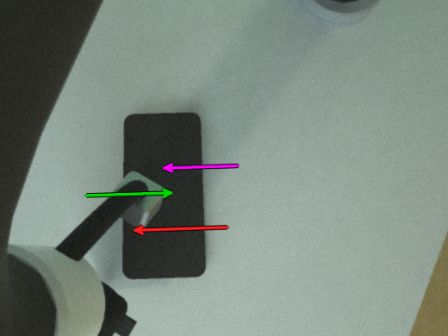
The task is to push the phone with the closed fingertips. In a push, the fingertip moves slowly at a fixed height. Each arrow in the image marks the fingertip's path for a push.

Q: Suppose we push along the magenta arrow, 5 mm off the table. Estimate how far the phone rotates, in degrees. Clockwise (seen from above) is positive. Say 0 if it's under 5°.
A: -23
